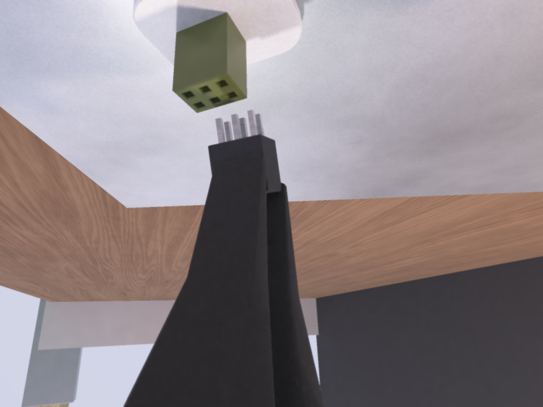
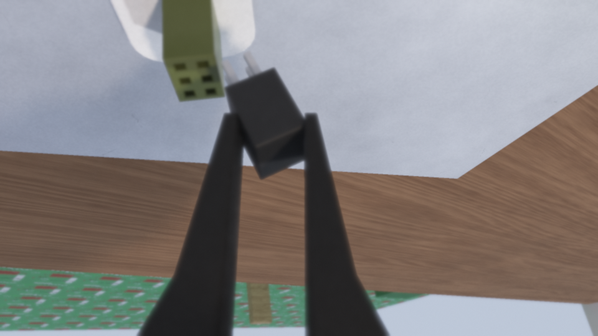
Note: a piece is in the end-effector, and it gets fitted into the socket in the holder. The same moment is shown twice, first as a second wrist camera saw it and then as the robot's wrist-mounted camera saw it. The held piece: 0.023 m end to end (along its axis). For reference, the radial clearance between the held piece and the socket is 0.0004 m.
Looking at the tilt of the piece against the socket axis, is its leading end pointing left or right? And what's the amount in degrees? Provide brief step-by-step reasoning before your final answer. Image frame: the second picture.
Leading end at (238, 72)
20 mm back along its center line: (277, 143)
If it were straight, that would be at (245, 150)
The difference has a component of 31.9 px right
At about 4.81 px/mm, that's 31.9 / 4.81 = 6.6 mm
Its back end leans asin(6.6 / 20) = 19° that way, so its leading end points left
Answer: Left, 19°
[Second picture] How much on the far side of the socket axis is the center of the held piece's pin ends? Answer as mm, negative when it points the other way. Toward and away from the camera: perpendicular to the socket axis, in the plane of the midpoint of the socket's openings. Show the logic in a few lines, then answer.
The second picture: leading end at (238, 72), socket at (195, 80)
The first picture: leading end at (238, 116), socket at (210, 95)
Let g be the gap along the axis, d the offset away from the second picture's camera, and s the offset to the right in the second picture
s ≈ 9.7 mm
In the second picture it looks -1.7 mm out along the axis: 0.8 g + 0.6 d - 0.03 s = -1.7
In the first picture it looks 8.1 mm across the axis (right is positive): -0.9 d + 0.44 s = 8.1
Solving: g = 1.4 mm, d = -4.3 mm
Answer: -4.3
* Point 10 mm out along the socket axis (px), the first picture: (209, 128)
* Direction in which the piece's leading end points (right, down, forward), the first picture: [-0.14, -0.99, 0.01]
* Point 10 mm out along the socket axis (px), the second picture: (197, 117)
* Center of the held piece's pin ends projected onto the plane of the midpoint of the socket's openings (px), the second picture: (238, 67)
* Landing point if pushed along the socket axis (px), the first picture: (238, 112)
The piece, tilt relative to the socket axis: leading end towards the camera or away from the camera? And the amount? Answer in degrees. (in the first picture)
Towards, 18°
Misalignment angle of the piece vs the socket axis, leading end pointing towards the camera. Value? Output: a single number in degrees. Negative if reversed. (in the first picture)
18
